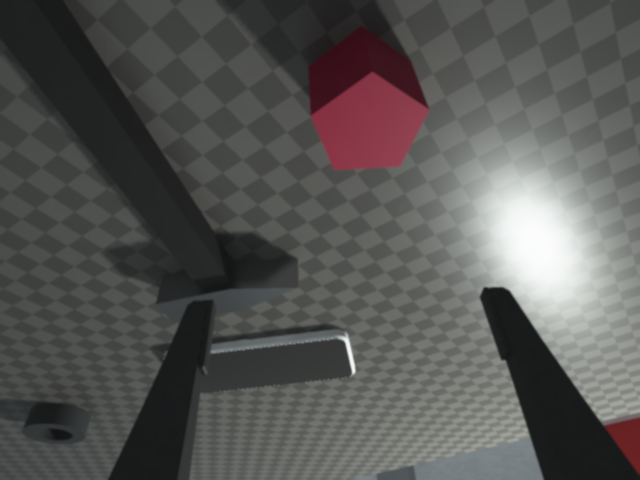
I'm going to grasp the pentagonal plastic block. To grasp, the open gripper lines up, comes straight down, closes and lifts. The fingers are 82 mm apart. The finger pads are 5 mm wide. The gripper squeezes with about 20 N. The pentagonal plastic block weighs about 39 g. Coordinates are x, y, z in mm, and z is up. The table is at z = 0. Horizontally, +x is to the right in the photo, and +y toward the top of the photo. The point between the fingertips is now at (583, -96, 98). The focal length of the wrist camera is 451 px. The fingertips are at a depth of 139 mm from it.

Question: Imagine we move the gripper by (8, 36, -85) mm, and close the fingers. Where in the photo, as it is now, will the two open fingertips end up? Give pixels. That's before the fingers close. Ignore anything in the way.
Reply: (247, 60) and (464, 52)

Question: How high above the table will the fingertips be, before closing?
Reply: 12 mm

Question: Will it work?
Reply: No.

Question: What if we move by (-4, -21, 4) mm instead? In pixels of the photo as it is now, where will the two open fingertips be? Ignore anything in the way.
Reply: (213, 349) and (458, 338)

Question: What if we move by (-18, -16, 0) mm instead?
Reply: (167, 332) and (414, 321)
